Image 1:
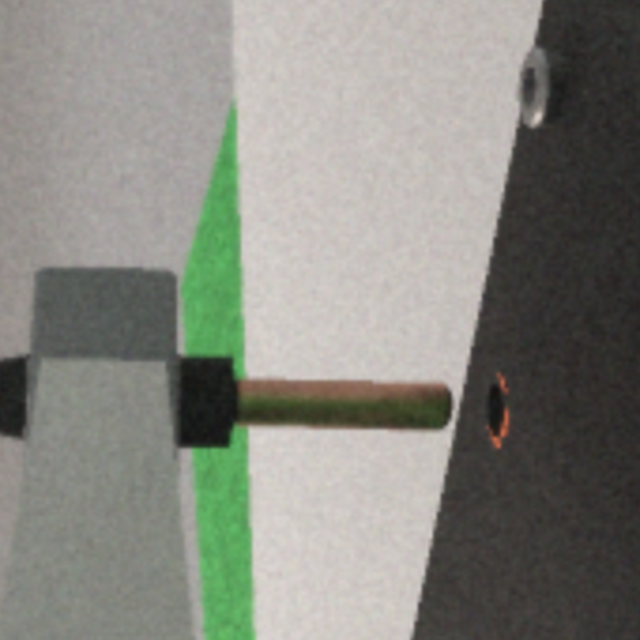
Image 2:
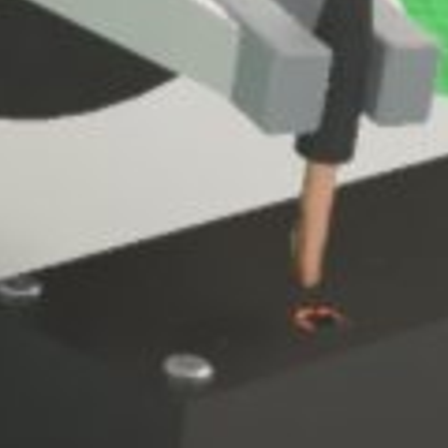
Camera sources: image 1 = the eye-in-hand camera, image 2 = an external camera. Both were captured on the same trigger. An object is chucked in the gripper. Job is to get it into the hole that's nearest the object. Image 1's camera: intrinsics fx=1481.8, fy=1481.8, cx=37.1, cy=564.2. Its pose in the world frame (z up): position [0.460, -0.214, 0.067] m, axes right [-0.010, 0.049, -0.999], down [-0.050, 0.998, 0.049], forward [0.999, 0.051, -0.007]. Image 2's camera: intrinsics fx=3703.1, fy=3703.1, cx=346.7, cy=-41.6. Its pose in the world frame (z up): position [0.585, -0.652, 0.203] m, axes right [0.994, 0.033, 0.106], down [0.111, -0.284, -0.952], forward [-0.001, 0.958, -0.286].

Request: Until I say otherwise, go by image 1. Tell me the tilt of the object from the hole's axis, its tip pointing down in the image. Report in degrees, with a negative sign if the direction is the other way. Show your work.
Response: Tip at (449,407)
30 mm back along its center line: (85,399)
If it were straight, that would be at (86,424)
The difference has a component of 26.0 px up in the image
At about 12.12 px/mm, that's 26.0 / 12.12 = 2.1 mm
Its tail end leans asin(2.1 / 30) = 4° that way, so its tip points down in the image
Answer: 4
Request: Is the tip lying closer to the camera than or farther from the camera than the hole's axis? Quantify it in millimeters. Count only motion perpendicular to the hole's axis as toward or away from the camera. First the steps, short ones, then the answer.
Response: Image 1: tip at (449,407), hole at (495,409)
Image 2: tip at (301,282), hole at (322,319)
Let g be the gap along the axis, d the offset away from image 1's camera, and s the offset downward in image 1
s ≈ -0.4 mm
In image 1 it looks 3.7 mm out along the axis: 0.95 g + 0.31 d = 3.7
In image 2 it looks -3.1 mm across the axis (right is positive): 1.0 d + 0.04 s = -3.1
Solving: g = 4.9 mm, d = -3.1 mm
Answer: 3.1 mm closer
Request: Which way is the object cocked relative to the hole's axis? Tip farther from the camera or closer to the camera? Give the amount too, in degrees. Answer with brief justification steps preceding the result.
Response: If it were straight, the object would be seen about 74° from end-on
It's seen about 77° from end-on
Its tail end leans 77 - 74 = 3° farther from the camera, so its tip points closer to the camera
Answer: 3° closer
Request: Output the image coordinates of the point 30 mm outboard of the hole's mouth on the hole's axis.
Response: (142,427)
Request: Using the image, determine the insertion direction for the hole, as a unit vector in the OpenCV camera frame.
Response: [1.00, -0.05, 0.01]
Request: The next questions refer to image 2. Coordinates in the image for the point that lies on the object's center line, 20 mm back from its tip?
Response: (326,137)
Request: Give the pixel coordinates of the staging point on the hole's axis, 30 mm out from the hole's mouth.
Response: (347,95)
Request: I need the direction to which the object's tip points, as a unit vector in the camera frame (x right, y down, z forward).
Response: [-0.16, 0.92, 0.36]
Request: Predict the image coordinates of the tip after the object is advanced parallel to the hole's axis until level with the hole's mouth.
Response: (297,318)
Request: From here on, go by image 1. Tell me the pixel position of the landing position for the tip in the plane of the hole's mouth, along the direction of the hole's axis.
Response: (507,404)
